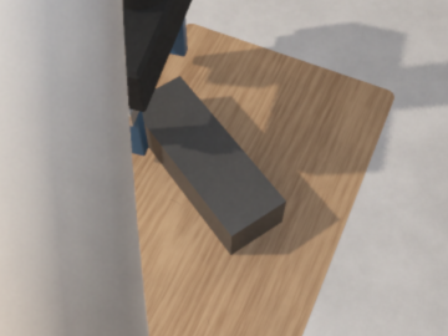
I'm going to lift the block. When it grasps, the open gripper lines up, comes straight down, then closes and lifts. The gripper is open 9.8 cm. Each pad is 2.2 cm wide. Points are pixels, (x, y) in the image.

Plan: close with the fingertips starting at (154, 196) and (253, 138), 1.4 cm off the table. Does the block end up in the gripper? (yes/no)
yes
